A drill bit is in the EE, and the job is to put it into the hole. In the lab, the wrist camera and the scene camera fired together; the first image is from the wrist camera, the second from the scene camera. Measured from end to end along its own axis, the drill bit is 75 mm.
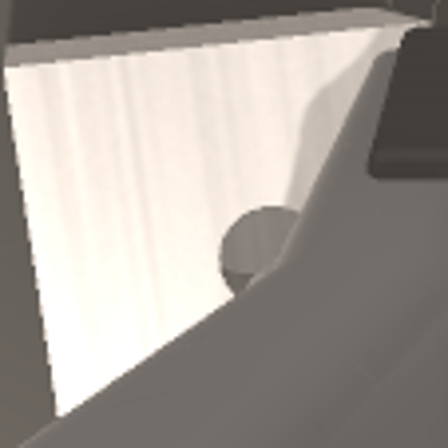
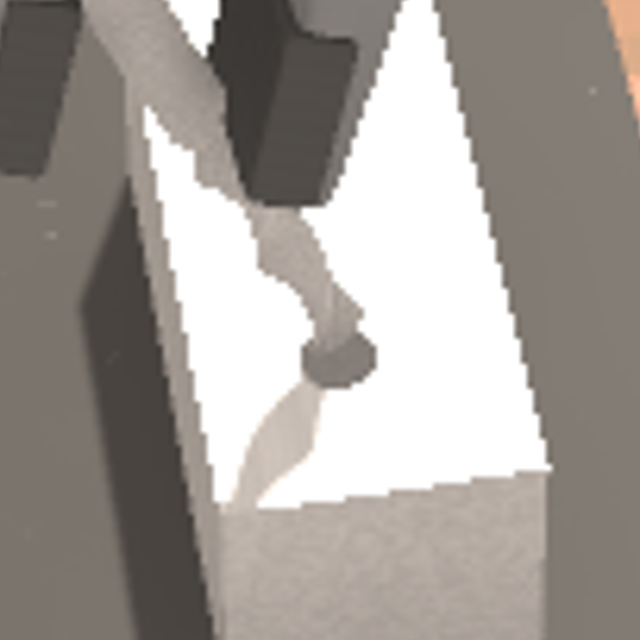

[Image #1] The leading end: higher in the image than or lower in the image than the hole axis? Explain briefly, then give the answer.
Leading end at [276, 282], hole at [272, 258]
Gap along the axis ≈ 2.4 mm
Pushed straight in, it lands at [273, 277]
Its miss has a component of 19.2 px down in the image
Scale that way ≈ 12.92 px/mm
Offset = 19.2 / 12.92 = 1.5 mm
Answer: lower
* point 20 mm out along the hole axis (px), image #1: [303, 300]
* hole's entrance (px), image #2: [338, 357]
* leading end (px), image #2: [337, 329]
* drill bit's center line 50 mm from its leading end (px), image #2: [167, 70]
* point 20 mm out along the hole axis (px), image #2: [337, 225]
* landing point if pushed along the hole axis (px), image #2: [337, 345]
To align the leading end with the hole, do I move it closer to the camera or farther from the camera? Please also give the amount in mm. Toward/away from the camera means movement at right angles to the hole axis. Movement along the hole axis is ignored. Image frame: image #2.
closer, 1.5 mm
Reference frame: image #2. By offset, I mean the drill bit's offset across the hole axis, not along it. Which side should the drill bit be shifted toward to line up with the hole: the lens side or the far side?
the lens side
